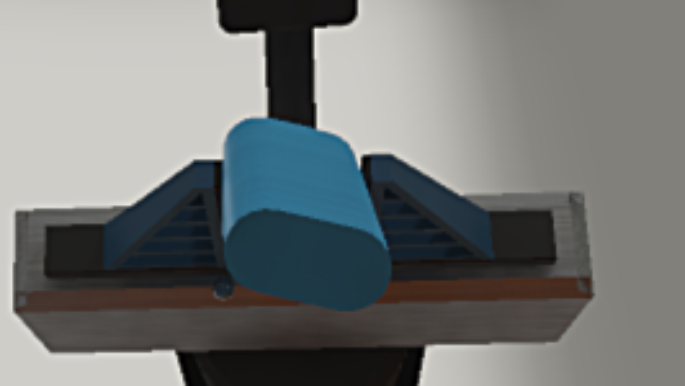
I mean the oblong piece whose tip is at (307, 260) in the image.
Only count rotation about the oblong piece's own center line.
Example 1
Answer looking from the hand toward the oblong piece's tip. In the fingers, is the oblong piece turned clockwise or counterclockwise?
counterclockwise
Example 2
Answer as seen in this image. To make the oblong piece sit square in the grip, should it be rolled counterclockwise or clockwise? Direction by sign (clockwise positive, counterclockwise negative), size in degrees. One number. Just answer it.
-16
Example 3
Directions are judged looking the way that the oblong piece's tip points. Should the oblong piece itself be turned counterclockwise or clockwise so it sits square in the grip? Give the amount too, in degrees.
16° clockwise
